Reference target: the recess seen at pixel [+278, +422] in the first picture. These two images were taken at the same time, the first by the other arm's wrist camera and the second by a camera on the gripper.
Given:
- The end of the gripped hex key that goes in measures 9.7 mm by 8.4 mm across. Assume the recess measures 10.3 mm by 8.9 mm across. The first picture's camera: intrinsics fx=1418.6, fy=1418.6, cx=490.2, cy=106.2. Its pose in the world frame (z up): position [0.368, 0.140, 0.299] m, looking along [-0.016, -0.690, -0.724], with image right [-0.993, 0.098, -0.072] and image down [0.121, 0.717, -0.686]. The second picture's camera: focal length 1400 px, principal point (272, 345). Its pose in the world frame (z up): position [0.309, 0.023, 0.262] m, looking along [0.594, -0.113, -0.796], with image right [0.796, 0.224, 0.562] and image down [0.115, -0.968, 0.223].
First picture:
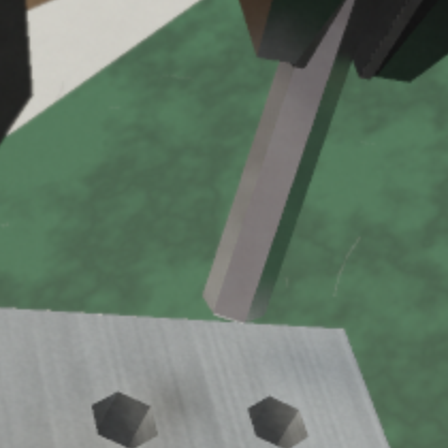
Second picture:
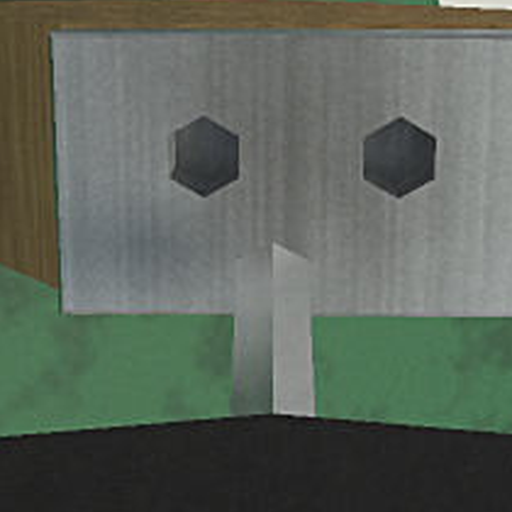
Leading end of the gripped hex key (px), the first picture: (232, 309)
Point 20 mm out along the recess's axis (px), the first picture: (334, 335)
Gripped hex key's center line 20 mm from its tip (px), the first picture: (272, 191)
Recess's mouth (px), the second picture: (203, 157)
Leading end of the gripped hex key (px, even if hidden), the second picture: (272, 275)
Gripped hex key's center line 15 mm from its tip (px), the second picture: (272, 342)
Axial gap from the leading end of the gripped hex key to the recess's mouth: 10.6 mm
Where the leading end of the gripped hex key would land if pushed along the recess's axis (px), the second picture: (274, 257)
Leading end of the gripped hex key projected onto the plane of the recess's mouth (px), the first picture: (205, 355)
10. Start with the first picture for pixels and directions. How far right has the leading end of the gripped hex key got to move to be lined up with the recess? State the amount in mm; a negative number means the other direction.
14.8
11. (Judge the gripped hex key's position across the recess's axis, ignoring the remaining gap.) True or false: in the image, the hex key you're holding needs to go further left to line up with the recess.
False
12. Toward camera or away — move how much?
4.5 mm toward the camera.
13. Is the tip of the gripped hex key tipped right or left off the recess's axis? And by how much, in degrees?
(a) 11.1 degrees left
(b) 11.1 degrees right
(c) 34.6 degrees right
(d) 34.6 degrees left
b
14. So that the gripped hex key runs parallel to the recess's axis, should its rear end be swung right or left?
Right
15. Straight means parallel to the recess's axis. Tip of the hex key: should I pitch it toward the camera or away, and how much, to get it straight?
Away, 12.5°
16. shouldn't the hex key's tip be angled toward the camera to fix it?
no
